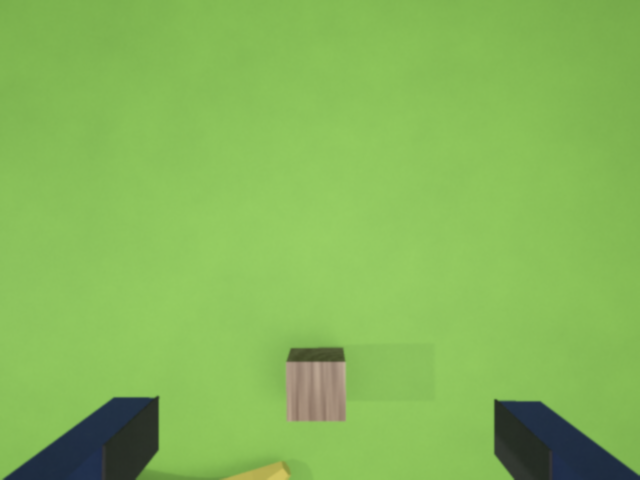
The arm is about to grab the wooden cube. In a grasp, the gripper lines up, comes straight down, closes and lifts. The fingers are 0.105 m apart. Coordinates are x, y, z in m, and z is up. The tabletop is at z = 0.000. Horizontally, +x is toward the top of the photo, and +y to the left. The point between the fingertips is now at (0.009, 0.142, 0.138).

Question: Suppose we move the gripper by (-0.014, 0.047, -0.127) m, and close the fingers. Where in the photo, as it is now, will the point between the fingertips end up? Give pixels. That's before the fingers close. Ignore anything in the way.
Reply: (246, 361)

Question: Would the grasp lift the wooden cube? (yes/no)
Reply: no

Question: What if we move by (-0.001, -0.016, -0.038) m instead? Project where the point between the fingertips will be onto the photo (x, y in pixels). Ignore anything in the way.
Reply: (366, 388)

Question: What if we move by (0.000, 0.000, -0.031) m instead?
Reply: (325, 391)

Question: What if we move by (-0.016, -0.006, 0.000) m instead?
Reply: (343, 476)
